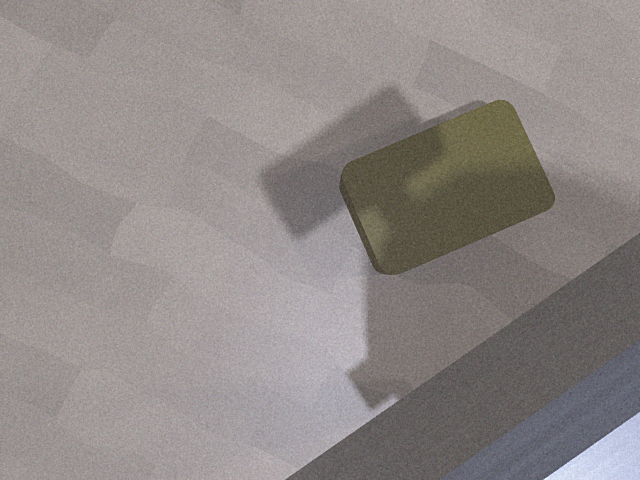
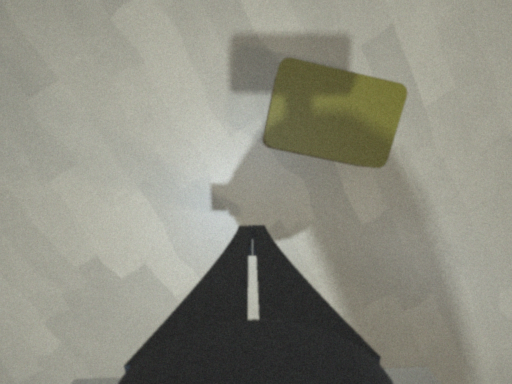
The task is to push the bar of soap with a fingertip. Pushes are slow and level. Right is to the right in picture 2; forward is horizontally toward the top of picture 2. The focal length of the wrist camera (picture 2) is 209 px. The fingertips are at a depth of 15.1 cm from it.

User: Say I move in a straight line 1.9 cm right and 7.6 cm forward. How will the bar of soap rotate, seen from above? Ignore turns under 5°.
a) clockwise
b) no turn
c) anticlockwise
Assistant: a

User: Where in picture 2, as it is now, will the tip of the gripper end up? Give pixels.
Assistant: (279, 118)

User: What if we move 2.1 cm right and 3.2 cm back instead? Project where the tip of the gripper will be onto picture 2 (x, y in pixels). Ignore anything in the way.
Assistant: (279, 268)

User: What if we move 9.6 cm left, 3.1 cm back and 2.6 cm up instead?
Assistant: (96, 293)
